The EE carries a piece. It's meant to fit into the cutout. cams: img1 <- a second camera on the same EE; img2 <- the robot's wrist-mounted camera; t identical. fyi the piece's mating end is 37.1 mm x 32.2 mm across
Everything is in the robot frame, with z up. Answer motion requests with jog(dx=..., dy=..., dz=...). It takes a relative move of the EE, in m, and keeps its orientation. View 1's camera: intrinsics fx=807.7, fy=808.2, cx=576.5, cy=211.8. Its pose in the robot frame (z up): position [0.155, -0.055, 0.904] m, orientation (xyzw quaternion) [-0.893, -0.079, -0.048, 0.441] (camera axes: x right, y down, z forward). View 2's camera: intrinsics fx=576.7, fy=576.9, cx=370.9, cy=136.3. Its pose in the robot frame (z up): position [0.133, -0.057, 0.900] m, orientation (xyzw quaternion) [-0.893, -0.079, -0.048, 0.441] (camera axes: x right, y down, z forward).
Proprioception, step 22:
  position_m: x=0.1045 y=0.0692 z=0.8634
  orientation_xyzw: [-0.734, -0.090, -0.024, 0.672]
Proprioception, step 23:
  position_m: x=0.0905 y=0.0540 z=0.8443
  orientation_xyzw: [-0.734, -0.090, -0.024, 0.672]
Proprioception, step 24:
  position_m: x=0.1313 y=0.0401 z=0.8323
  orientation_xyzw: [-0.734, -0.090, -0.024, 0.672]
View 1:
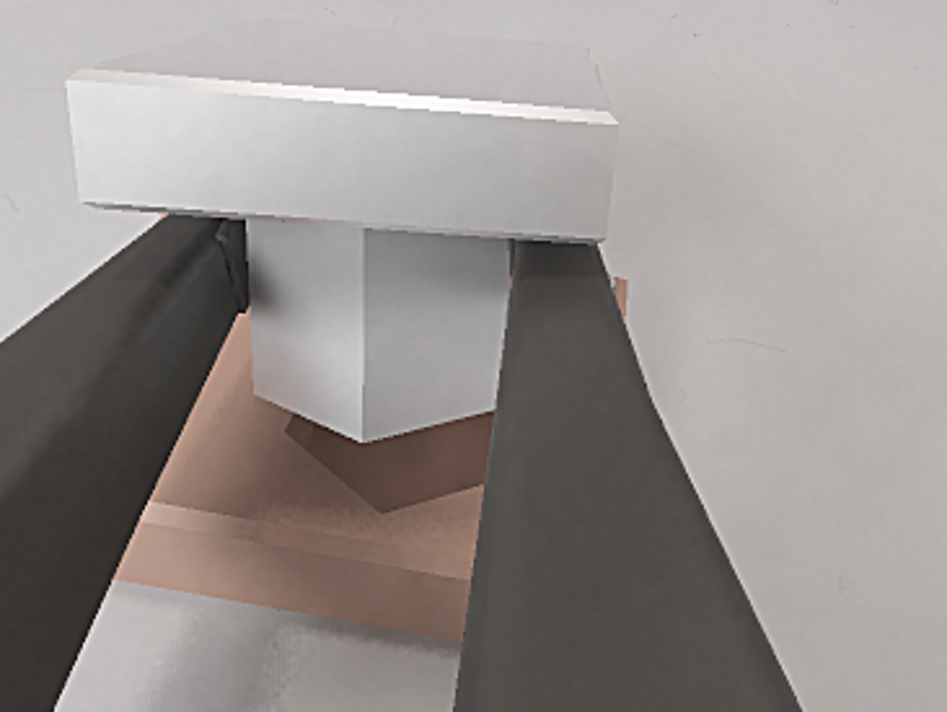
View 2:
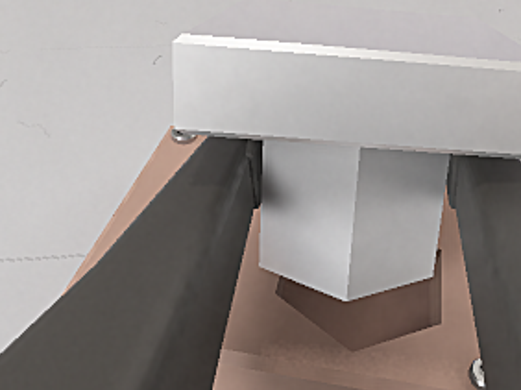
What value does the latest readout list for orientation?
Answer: [-0.734, -0.090, -0.024, 0.672]
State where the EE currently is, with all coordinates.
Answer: x=0.1313 y=0.0401 z=0.8323
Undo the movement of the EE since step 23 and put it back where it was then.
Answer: jog(dx=-0.0408, dy=0.0139, dz=0.0120)
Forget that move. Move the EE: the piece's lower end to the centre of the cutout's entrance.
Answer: jog(dx=0.0043, dy=-0.0001, dz=-0.0062)
